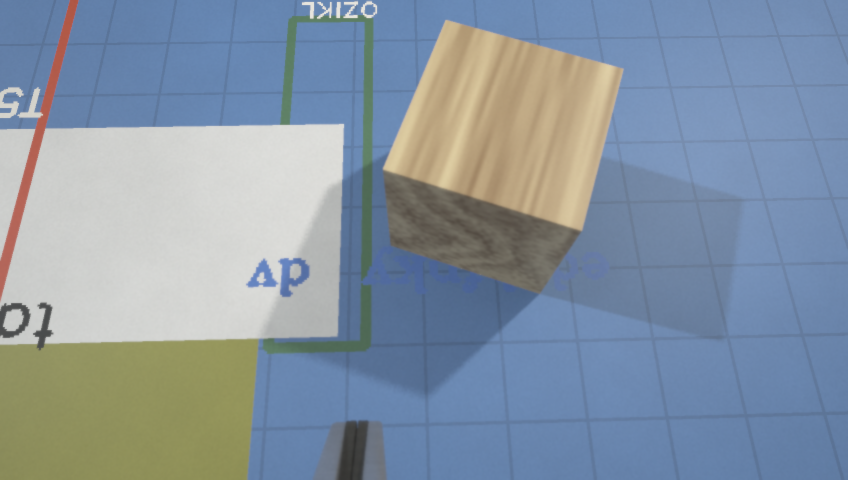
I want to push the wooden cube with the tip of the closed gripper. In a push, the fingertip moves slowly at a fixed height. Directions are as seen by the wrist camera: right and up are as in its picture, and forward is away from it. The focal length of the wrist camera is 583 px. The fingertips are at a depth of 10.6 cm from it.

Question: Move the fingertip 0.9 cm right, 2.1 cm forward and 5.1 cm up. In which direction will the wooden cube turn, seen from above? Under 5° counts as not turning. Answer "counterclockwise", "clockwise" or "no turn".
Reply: clockwise

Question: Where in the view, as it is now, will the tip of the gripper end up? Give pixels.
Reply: (412, 166)
